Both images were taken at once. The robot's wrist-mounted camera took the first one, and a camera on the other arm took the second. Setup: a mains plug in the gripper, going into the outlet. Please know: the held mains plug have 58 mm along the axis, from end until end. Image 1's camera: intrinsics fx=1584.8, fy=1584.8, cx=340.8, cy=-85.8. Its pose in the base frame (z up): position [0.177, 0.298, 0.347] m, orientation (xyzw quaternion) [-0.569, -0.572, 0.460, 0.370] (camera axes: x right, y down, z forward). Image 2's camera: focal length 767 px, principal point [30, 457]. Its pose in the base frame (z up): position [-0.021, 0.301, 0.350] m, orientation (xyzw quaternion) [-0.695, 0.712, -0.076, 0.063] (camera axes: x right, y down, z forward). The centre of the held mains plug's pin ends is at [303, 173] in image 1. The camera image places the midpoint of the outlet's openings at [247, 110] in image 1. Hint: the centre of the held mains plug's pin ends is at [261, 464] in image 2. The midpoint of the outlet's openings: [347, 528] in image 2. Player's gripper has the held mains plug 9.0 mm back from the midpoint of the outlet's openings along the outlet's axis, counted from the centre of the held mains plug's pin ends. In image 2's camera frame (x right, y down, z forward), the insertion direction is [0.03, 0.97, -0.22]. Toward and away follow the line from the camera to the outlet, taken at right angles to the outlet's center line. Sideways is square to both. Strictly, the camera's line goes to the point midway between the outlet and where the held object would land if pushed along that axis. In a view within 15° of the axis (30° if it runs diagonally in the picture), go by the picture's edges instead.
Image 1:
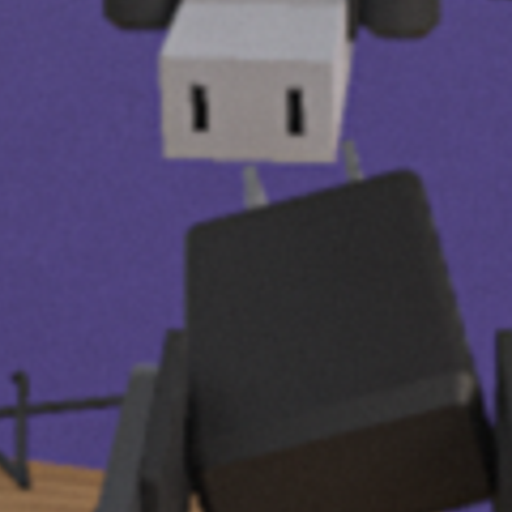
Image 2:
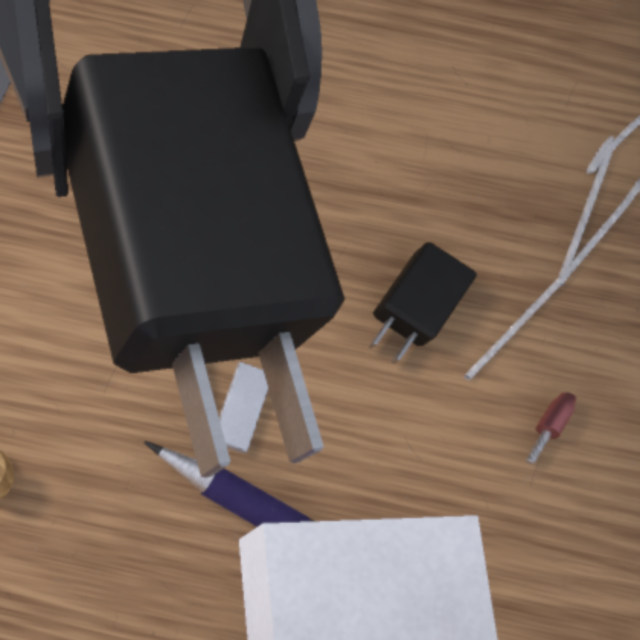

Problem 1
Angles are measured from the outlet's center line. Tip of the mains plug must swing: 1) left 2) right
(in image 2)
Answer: 1
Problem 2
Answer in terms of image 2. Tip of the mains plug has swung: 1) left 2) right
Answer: 2
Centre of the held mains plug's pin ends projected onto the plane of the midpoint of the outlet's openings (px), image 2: [268, 535]
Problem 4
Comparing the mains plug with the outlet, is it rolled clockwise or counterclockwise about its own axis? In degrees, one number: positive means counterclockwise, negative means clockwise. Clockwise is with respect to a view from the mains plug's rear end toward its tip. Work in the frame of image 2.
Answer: 13.9
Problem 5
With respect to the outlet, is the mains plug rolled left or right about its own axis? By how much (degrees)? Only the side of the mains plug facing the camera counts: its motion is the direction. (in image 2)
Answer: Right, 13.9°
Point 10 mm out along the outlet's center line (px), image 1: [237, 146]
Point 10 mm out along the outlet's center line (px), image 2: [337, 446]
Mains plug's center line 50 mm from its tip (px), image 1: [340, 428]
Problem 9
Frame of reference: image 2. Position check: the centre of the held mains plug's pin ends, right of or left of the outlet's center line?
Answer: Left
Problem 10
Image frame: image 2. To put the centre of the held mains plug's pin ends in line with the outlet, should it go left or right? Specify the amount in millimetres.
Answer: Right, 9.1 mm
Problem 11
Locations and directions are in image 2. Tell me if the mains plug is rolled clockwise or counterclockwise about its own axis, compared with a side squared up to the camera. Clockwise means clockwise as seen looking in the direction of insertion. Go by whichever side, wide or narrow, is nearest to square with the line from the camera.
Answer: Counterclockwise
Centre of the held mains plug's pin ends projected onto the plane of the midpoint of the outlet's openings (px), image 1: [310, 139]
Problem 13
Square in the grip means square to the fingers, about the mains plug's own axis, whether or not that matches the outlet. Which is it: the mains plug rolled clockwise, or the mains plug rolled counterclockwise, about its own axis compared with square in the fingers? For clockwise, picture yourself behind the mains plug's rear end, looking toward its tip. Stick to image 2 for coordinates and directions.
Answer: Counterclockwise
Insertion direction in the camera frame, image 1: [0.07, -0.34, 0.94]
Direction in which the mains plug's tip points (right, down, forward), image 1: [-0.09, -0.35, 0.93]
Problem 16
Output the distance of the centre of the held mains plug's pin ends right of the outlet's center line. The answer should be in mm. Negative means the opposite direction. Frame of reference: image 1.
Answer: 9.0
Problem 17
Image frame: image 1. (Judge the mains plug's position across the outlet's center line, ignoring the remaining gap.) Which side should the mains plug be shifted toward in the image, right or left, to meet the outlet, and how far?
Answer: Left, 9.0 mm
